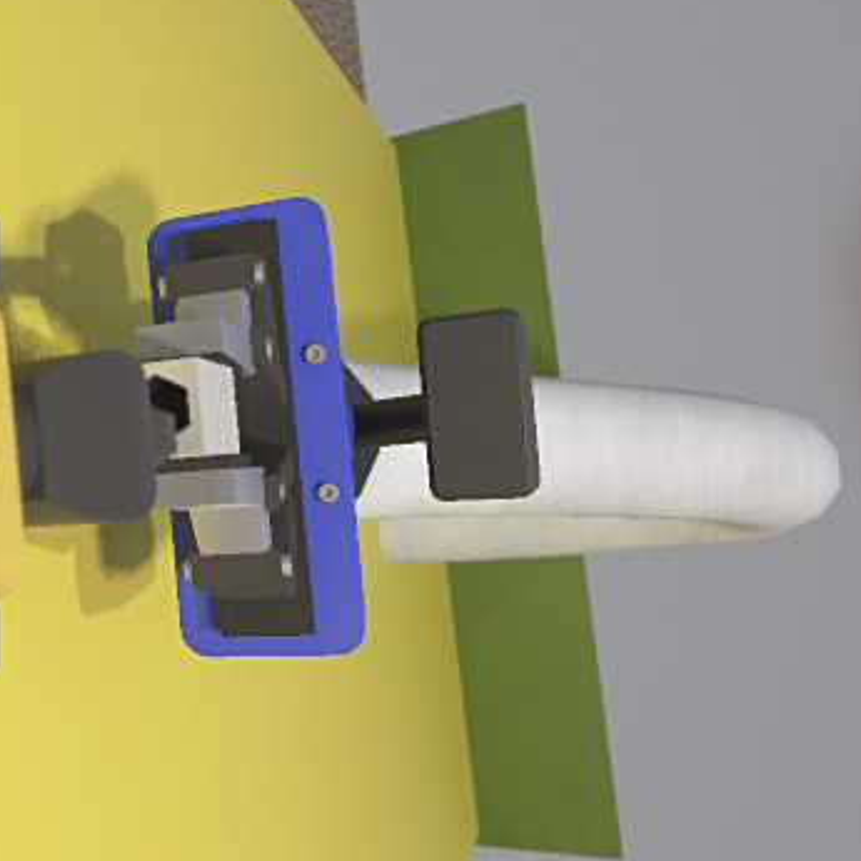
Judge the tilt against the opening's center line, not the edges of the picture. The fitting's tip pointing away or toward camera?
toward
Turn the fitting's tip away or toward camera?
away
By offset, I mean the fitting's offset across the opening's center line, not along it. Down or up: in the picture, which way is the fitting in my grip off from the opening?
down
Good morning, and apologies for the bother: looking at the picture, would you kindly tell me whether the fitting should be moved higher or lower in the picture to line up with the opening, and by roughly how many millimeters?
Higher, by 3.8 mm
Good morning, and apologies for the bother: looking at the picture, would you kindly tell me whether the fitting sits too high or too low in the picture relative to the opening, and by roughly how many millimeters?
Too low, by 3.8 mm
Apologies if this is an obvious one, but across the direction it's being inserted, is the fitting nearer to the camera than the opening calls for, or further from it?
nearer
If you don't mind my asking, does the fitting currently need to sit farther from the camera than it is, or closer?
farther
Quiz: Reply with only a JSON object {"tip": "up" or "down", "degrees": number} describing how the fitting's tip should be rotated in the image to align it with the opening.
{"tip": "down", "degrees": 2}
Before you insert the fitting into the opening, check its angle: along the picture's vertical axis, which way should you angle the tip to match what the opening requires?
Down
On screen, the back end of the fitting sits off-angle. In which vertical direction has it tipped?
Down
